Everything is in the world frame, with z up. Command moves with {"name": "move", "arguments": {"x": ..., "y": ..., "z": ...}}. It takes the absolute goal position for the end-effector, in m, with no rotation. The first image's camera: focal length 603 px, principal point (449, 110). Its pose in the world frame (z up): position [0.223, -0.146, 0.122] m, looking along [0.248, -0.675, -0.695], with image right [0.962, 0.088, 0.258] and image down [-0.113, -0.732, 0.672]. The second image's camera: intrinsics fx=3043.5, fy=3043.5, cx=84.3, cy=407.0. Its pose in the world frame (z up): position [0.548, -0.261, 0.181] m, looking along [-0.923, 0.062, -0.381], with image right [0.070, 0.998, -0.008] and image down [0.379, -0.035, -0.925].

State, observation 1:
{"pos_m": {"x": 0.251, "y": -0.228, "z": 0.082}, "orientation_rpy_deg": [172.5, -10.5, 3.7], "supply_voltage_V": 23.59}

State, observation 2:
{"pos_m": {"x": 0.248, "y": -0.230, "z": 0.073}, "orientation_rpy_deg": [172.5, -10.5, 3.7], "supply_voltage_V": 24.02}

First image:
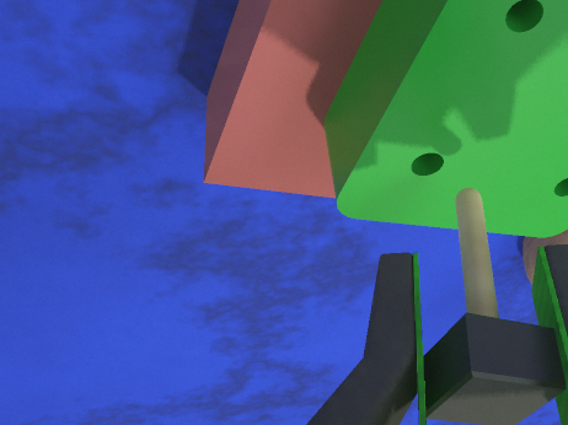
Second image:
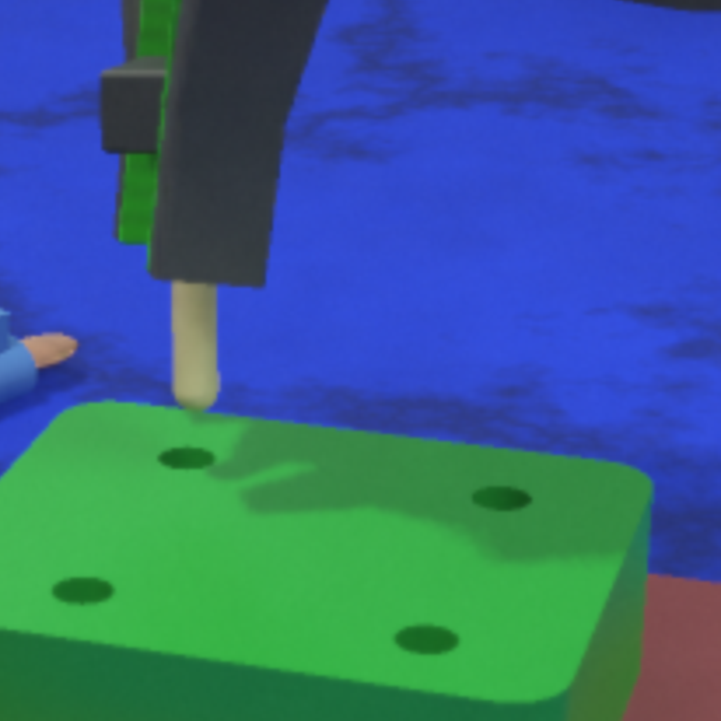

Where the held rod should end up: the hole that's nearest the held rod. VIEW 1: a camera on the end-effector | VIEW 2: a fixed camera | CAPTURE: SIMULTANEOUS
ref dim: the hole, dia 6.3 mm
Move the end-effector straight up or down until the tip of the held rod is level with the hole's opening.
{"name": "move", "arguments": {"x": 0.248, "y": -0.230, "z": 0.065}}

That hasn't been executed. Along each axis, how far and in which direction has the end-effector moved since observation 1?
{"x": -0.003, "y": -0.002, "z": -0.009}

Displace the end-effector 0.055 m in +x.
{"name": "move", "arguments": {"x": 0.303, "y": -0.230, "z": 0.073}}
